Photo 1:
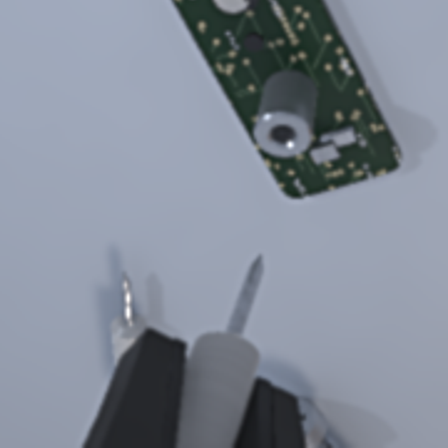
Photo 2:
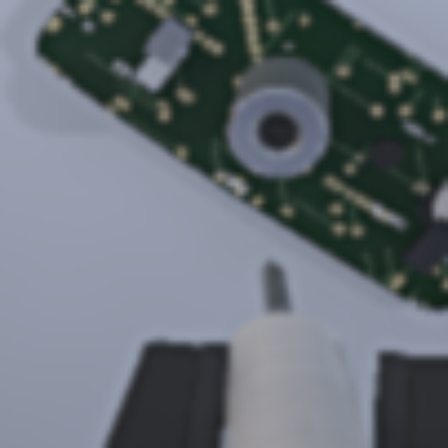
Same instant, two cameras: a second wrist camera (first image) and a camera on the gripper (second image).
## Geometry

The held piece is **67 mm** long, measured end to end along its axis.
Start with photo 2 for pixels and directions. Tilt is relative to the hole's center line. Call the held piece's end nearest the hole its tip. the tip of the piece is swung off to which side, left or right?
left

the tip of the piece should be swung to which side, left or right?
right

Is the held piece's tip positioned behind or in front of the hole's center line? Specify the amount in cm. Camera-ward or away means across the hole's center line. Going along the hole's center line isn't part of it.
behind, 0.20 cm
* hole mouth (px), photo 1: (282, 135)
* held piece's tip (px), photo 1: (261, 255)
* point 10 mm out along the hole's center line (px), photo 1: (276, 167)
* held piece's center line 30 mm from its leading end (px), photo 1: (213, 389)
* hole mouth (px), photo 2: (277, 133)
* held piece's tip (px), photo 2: (269, 260)
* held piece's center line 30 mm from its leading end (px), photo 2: (291, 401)
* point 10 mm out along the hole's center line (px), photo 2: (273, 159)
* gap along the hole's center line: 3.60 cm
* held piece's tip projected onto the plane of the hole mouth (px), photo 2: (284, 149)
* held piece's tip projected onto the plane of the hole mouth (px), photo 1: (284, 127)
